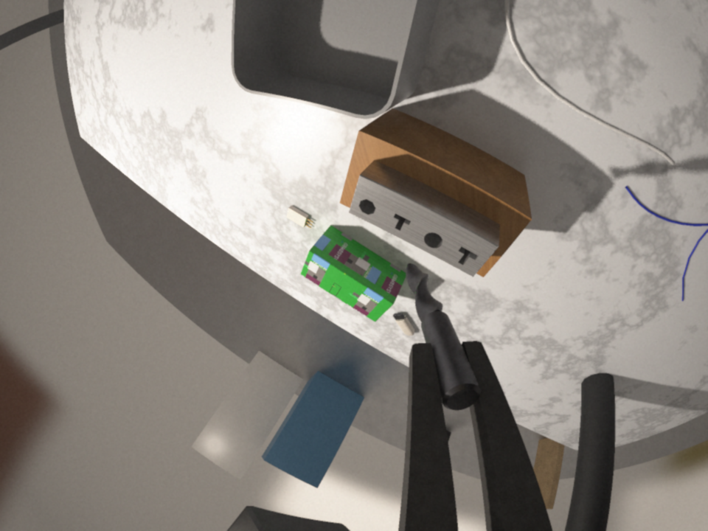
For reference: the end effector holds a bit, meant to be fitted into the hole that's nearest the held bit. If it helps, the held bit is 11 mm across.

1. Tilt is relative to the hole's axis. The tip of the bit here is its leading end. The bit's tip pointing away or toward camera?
away

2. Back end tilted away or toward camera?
toward

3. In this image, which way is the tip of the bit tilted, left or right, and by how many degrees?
Left, 18 degrees

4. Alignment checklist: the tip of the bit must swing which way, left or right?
right

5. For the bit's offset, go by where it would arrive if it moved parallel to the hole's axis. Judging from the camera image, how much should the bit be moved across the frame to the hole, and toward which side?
3.5 mm toward the right

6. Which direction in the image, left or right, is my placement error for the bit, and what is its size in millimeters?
Left, 3.5 mm

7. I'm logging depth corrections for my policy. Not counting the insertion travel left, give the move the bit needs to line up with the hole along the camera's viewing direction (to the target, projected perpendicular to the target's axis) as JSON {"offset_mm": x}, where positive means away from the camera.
{"offset_mm": 3.1}

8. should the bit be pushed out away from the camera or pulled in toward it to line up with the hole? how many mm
pushed out away from the camera, 3.1 mm
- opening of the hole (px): (433, 240)
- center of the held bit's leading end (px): (414, 270)
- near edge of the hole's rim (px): (436, 233)
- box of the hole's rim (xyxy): [423, 232, 442, 248]
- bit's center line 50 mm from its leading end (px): (436, 326)
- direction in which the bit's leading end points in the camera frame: [0.04, -0.38, 0.93]

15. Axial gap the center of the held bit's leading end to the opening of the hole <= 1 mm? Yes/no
no
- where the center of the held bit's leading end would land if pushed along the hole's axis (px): (429, 234)
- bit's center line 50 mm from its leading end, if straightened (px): (379, 351)
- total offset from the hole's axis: 4.7 mm
